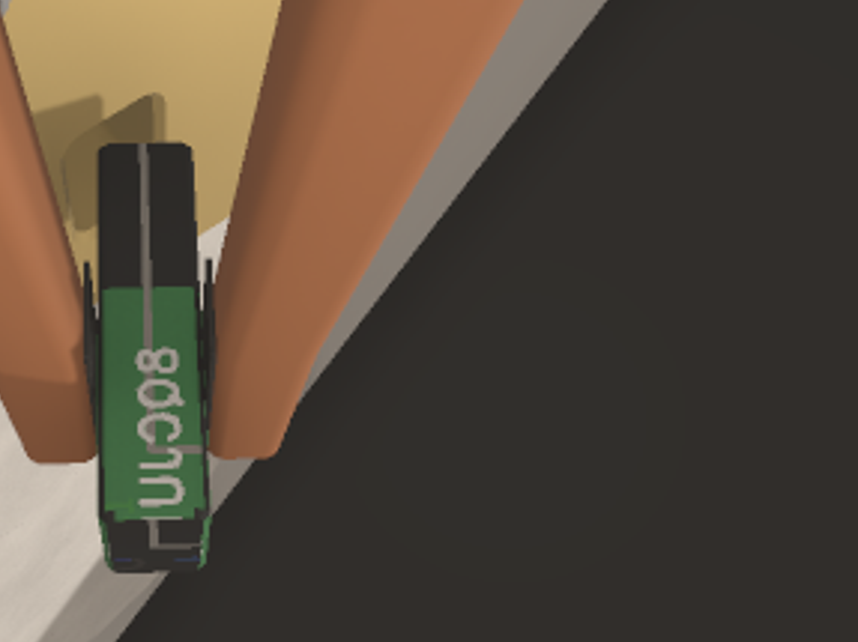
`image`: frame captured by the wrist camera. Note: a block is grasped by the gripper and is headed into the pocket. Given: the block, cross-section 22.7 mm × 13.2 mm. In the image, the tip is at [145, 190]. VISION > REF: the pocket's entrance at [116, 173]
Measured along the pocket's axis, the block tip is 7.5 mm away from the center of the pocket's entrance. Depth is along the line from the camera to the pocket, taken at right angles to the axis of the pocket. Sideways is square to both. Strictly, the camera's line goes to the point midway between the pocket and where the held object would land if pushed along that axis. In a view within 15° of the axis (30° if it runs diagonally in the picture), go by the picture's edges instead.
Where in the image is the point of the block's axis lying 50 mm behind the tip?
[154, 513]
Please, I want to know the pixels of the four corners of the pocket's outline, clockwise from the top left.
[66, 149], [158, 92], [159, 193], [80, 243]
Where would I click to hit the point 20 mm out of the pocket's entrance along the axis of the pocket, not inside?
[196, 266]
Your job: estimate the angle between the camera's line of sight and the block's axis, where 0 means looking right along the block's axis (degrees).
53°
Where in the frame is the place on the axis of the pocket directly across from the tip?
[146, 207]
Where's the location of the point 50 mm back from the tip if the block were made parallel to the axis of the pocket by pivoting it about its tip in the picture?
[369, 449]
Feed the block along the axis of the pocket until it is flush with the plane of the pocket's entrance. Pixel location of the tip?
[115, 155]
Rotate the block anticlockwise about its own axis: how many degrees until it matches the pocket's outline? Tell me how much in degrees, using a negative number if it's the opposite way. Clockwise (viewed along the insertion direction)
1
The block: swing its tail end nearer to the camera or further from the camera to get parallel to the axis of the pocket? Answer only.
Further
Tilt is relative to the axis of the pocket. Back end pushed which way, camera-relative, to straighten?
Away from the camera.
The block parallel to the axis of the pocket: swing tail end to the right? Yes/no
Yes
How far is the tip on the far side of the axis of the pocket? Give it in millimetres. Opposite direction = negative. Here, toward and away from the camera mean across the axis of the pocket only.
-4
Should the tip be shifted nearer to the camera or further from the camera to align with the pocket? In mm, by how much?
Further, 4 mm
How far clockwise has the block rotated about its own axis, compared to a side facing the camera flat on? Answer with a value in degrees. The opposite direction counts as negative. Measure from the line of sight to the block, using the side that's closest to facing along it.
0
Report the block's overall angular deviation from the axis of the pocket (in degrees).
35°
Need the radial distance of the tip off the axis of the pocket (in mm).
4 mm
